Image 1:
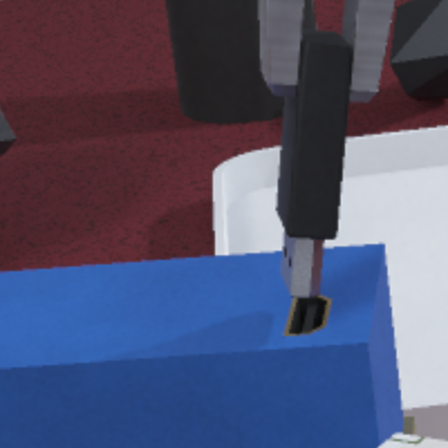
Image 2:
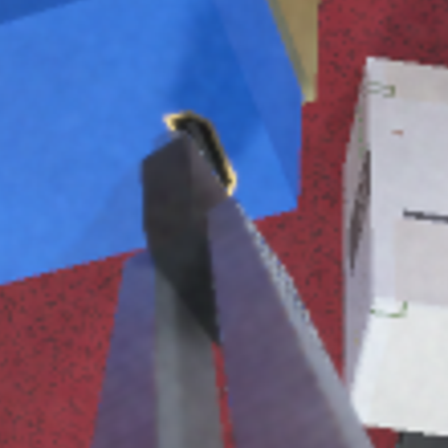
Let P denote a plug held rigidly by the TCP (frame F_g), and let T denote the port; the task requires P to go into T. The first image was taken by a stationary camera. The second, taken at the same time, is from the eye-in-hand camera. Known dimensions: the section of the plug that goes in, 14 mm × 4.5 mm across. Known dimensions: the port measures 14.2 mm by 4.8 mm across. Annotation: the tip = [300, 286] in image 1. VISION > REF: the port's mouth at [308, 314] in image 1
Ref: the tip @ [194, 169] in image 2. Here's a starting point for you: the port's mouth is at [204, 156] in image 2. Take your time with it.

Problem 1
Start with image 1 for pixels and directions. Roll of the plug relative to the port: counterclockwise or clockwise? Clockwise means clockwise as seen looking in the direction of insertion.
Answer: Counterclockwise
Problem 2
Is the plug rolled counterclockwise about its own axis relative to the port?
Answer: Yes
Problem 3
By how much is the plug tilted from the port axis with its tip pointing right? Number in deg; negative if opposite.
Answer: -11.9
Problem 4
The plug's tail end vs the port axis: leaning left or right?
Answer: Right
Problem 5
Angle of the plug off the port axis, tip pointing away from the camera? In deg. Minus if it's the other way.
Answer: -7.1
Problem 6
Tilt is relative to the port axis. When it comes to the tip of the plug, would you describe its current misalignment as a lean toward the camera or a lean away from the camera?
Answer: Toward
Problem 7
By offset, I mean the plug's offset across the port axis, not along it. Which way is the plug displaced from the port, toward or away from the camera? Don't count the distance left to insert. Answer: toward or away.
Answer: away
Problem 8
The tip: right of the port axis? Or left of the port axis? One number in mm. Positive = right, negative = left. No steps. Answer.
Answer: -1
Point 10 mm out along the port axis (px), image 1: [300, 250]
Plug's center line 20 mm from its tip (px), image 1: [311, 151]
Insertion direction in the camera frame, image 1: [0.10, 0.87, 0.48]
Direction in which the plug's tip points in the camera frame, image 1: [-0.10, 0.93, 0.35]
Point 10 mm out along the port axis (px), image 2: [198, 197]
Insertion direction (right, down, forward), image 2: [0.08, -0.58, 0.81]
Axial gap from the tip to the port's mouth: 4 mm
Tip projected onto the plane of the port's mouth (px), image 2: [196, 153]
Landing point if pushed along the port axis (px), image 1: [303, 312]
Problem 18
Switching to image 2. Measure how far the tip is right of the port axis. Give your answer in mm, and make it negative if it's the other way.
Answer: -1
